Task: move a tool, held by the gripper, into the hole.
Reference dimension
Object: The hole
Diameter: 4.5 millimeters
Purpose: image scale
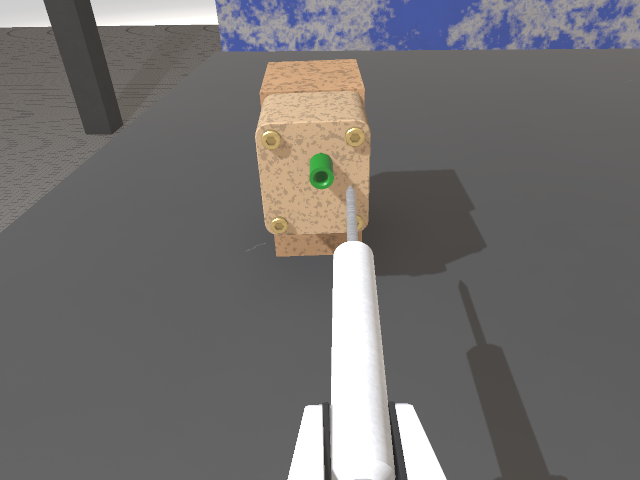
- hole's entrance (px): (321,178)
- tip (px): (350,185)
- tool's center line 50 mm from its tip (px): (354,283)
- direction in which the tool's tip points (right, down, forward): [0.03, -0.55, 0.83]
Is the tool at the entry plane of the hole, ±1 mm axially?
no
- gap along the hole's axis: 6.0 mm
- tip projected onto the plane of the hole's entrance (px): (349,177)
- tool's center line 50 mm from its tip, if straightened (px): (364,284)
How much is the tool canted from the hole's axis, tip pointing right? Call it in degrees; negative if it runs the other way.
3
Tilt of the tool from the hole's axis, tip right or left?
right
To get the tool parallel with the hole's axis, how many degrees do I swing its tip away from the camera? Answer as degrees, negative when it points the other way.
0
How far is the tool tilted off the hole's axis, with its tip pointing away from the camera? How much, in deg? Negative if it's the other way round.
0
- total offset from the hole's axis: 9.2 mm
